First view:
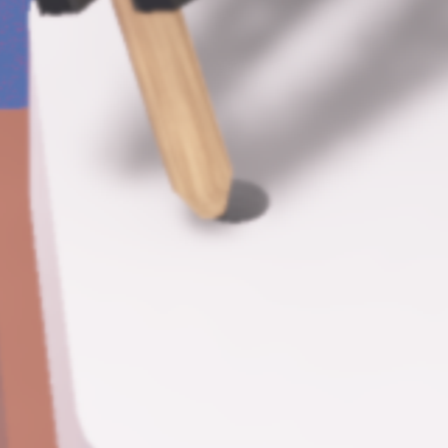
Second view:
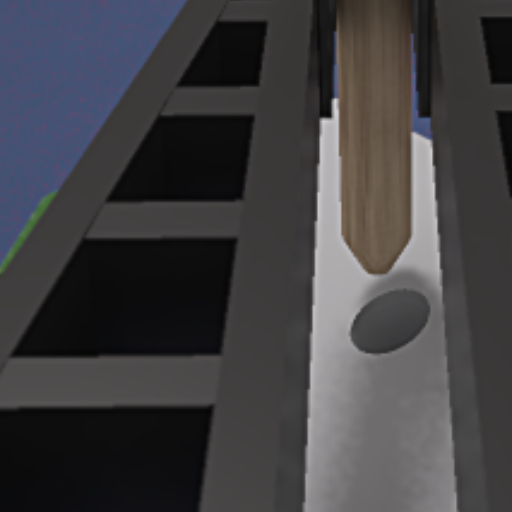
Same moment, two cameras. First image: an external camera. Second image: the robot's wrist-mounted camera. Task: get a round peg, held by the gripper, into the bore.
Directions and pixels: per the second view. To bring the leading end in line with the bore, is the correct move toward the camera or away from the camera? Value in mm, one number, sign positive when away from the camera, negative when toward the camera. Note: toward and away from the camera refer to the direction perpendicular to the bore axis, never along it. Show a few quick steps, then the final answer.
The second view: leading end at [377, 265], bore at [389, 320]
The first view: leading end at [212, 212], bore at [233, 201]
Let g be the gap along the axis, d the offset away from the second view's camera, and s the offset to the right in the second view
s ≈ 1.2 mm
In the second view it looks 4.8 mm out along the axis: 0.78 g + 0.63 d = 4.8
In the first view it looks -1.2 mm out along the axis: 0.8 g - 0.59 d + 0.11 s = -1.2
Solving: g = 2.1 mm, d = 5.1 mm
=> -5.1

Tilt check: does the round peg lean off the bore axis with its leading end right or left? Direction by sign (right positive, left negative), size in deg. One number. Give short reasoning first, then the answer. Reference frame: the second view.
Leading end at [377, 265]
20 mm back along its center line: [374, 80]
If it were straight, that would be at [293, 94]
The difference has a component of 78.8 px right
At about 11.6 px/mm, that's 78.8 / 11.6 = 6.8 mm
Its rear end leans asin(6.8 / 20) = 20° that way, so its leading end points left
=> -20

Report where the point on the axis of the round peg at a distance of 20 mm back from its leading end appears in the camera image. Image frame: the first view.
[156, 37]

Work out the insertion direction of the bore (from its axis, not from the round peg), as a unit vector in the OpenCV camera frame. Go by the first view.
[-0.04, 0.85, 0.53]

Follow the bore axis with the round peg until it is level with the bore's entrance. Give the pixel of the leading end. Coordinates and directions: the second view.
[385, 282]

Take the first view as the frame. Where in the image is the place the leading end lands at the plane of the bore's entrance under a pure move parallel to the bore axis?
[211, 228]
